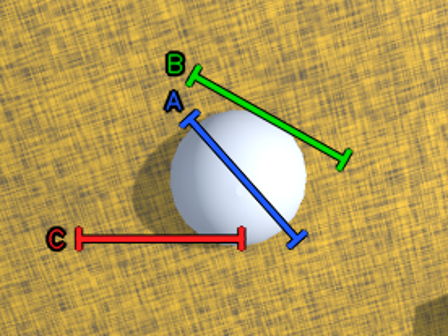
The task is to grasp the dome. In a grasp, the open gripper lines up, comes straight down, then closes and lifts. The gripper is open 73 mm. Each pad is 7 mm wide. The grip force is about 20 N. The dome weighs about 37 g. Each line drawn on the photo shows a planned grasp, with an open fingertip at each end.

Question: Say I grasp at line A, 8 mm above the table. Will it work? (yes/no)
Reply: yes
